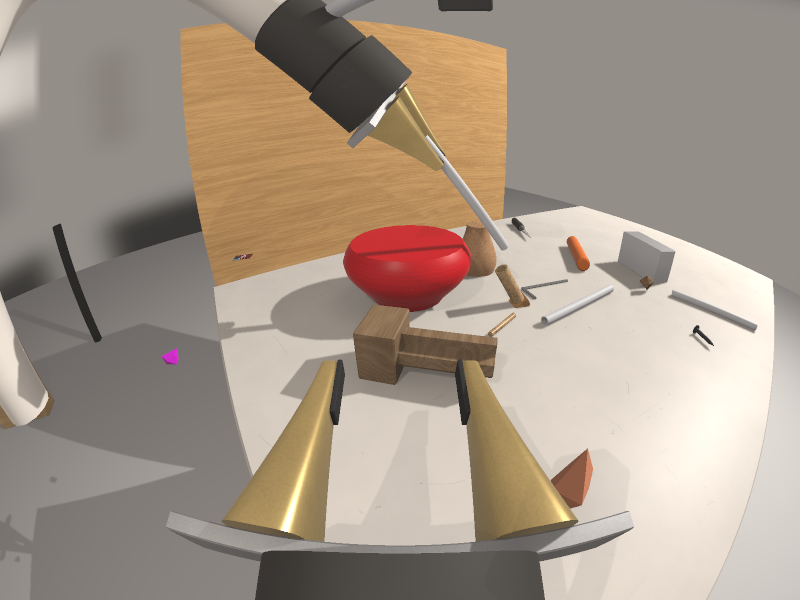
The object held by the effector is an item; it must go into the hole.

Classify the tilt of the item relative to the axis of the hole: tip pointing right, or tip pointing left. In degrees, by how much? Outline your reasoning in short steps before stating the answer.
Tip at [505, 247]
50 mm back along its center line: [476, 207]
If it were straight, that would be at [481, 205]
The difference has a component of 4.9 px left
At about 1.08 px/mm, that's 4.9 / 1.08 = 4.5 mm
Its back end leans asin(4.5 / 50) = 5° that way, so its tip points right
=> Right, 5 degrees
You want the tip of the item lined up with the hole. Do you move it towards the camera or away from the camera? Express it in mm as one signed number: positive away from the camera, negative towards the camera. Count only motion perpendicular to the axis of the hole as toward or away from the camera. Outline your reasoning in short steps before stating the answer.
Tip at [505, 247], hole at [501, 268]
Gap along the axis ≈ 7.2 mm
Pushed straight in, it lands at [508, 253]
Its miss has a component of 10.6 px away from the camera
Scale that way ≈ 0.55 px/mm
Offset = 10.6 / 0.55 = 19.3 mm
=> -19.3
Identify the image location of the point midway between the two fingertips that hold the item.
[441, 161]
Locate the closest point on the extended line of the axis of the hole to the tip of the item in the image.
[498, 263]
